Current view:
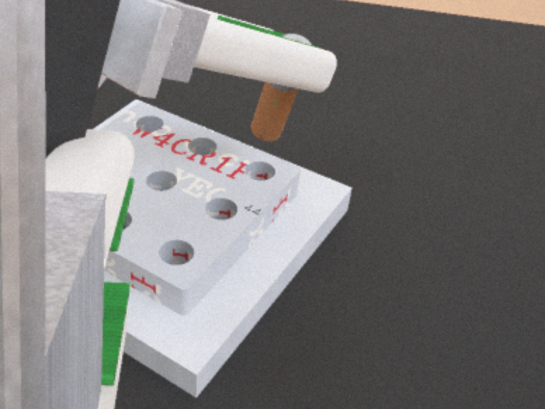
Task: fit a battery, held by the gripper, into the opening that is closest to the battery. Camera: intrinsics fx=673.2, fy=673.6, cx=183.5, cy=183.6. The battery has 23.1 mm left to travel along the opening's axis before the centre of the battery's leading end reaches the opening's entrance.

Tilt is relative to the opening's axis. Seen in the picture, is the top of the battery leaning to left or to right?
right

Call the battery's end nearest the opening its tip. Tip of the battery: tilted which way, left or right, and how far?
10.0° to the left

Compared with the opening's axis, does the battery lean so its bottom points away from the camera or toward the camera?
Away

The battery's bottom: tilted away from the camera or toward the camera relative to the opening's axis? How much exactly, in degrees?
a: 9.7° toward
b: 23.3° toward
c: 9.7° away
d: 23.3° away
c

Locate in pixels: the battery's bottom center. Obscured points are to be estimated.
[266, 130]

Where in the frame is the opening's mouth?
[260, 170]

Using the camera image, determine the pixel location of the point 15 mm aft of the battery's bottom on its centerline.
[274, 106]

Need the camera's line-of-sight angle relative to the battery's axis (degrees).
46.3°

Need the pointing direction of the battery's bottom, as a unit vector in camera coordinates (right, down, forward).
[-0.15, 0.62, 0.77]

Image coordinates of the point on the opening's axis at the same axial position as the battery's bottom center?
[263, 131]

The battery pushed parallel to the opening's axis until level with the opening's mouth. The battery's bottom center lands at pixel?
[262, 169]
